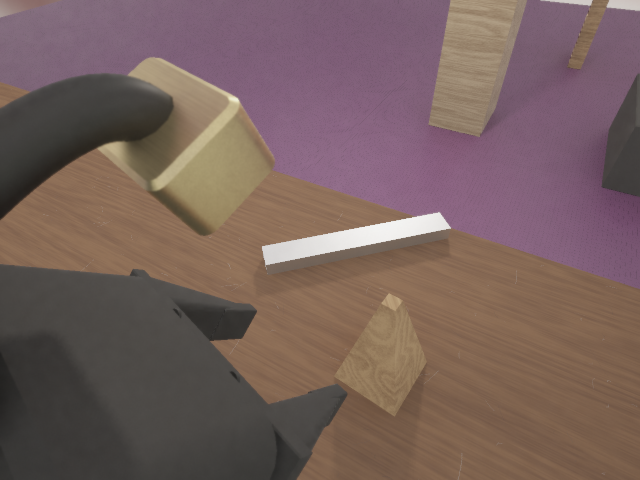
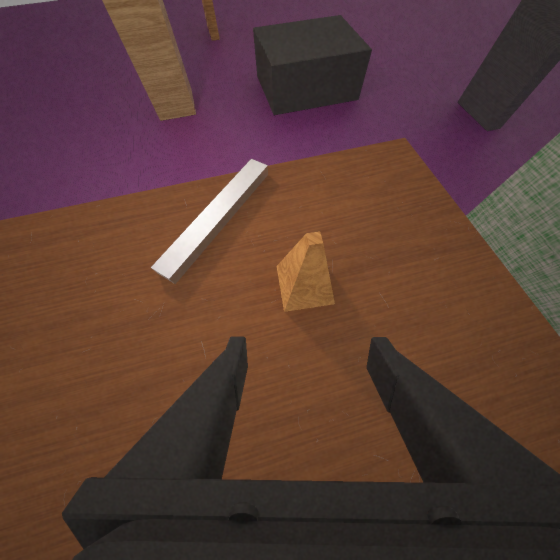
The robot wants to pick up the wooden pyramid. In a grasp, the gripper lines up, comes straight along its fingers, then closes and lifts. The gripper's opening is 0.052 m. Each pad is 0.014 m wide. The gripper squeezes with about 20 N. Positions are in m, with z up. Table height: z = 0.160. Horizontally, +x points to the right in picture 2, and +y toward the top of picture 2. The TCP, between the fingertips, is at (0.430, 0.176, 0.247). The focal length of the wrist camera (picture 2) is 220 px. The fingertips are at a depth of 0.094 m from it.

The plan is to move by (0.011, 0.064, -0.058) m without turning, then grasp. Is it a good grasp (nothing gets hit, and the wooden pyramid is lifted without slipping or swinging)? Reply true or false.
true

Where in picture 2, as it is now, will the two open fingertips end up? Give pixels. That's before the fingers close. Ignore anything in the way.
(276, 274) and (343, 274)

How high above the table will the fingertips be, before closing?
0.029 m

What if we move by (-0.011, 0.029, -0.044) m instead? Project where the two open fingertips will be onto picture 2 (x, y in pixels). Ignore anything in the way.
(243, 314) and (321, 314)

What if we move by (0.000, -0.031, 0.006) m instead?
(239, 444) and (388, 446)

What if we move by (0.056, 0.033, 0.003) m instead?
(368, 278) and (479, 278)
